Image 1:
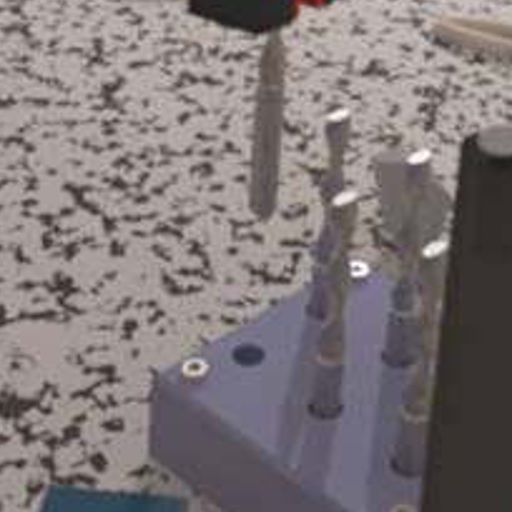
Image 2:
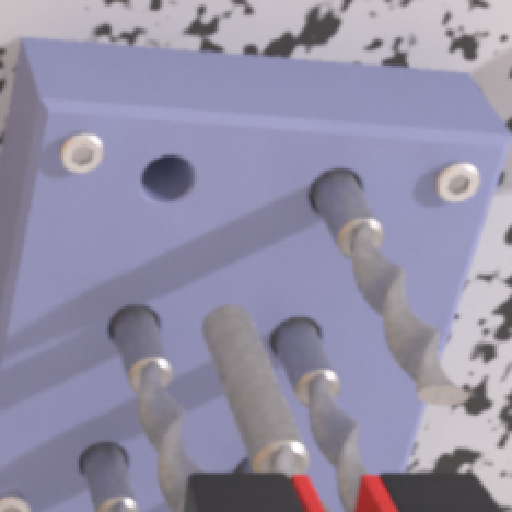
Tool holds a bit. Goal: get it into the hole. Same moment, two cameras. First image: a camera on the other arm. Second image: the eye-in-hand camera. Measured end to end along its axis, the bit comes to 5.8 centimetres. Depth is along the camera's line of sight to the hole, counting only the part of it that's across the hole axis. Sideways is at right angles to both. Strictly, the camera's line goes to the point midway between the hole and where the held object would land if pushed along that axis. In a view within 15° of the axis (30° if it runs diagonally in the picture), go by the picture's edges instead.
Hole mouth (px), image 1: (248, 354)
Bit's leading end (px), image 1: (262, 209)
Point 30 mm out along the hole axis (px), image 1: (257, 218)
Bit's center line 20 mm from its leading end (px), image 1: (268, 111)
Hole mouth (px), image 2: (167, 180)
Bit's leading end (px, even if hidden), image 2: (226, 323)
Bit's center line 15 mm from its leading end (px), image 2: (256, 402)
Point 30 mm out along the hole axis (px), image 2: (218, 311)
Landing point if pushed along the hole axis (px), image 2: (170, 183)
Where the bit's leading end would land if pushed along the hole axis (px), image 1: (252, 354)

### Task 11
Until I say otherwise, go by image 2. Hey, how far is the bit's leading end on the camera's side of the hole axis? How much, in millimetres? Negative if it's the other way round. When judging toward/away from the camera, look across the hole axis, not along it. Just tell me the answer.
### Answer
-0.6

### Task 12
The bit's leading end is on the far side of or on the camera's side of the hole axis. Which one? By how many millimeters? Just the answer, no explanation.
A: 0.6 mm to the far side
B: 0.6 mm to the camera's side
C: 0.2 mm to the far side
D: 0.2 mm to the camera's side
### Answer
A

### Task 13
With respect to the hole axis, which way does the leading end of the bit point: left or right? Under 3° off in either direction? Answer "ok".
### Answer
ok

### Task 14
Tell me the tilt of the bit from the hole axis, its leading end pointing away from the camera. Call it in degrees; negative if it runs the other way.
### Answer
0.0
